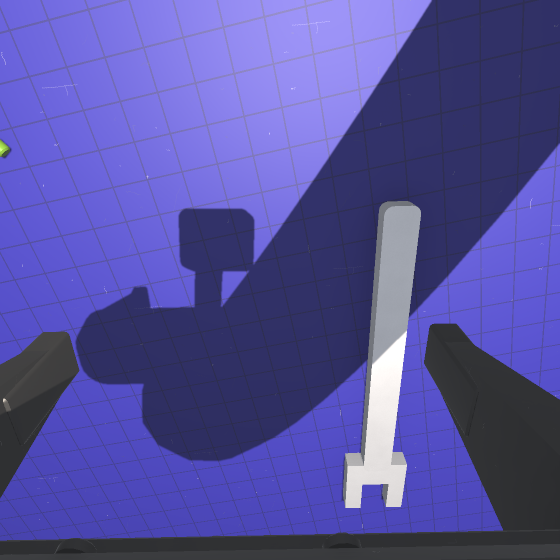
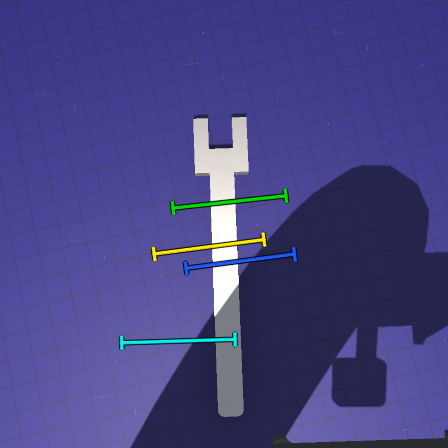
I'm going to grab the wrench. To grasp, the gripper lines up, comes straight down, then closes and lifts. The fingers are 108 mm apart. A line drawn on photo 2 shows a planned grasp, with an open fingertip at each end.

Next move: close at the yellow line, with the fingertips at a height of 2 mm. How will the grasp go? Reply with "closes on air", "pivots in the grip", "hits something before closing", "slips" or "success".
success

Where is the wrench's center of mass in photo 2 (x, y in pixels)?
(224, 249)
